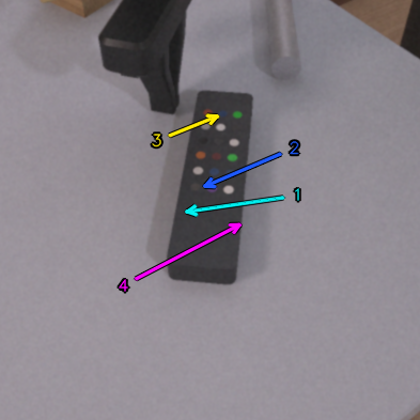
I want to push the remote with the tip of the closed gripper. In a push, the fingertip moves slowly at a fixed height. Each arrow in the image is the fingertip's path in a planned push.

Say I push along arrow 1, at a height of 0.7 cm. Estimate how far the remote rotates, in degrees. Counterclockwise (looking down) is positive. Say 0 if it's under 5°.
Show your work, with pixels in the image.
The push goes from (282, 197) to (187, 211).
In the image, it goes mostly left.
The center of mass is at (214, 176).
The push's line passes below the center of mass.
Pushing left, below the center of mass, turns it clockwise.
Answer: -31
